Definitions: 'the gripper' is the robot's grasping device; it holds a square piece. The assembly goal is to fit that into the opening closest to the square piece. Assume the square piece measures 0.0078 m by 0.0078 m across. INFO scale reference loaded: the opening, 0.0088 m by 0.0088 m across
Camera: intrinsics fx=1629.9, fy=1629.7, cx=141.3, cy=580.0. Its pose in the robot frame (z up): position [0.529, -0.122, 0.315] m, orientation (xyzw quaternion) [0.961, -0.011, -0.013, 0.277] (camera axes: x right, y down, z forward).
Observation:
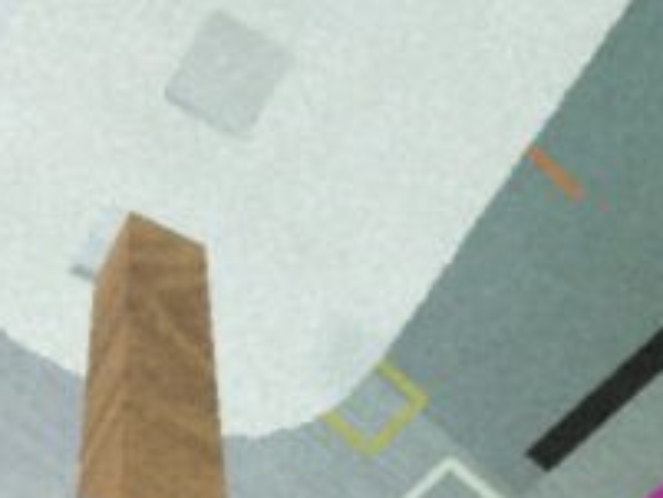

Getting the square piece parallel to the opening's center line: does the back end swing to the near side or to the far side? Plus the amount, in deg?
1° to the far side

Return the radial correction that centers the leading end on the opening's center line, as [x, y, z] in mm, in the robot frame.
[-2.9, -6.2, 0.0]

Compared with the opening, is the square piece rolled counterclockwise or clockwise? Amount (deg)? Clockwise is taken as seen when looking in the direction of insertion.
3° counterclockwise

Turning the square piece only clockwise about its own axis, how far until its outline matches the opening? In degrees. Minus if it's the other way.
3

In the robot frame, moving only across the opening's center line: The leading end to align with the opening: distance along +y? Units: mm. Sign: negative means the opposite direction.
-6.2

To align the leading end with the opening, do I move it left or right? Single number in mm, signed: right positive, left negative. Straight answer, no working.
-2.4

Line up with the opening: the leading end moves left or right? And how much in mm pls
2.4 mm left

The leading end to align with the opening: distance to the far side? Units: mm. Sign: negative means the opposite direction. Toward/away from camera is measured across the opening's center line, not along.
6.4

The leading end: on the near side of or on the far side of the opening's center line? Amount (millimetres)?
6.4 mm to the near side
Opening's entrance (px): x=125, y=257
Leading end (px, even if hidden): x=149, y=262
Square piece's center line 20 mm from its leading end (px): x=149, y=348
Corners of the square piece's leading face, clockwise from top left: x=132, y=214, x=199, y=246, x=166, y=309, x=99, y=278
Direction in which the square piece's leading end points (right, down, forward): [0.00, -0.52, 0.85]
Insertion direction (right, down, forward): [0.02, -0.53, 0.85]
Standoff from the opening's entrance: 17.6 mm
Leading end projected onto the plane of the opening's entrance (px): x=151, y=199
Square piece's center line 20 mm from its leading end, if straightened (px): x=145, y=350
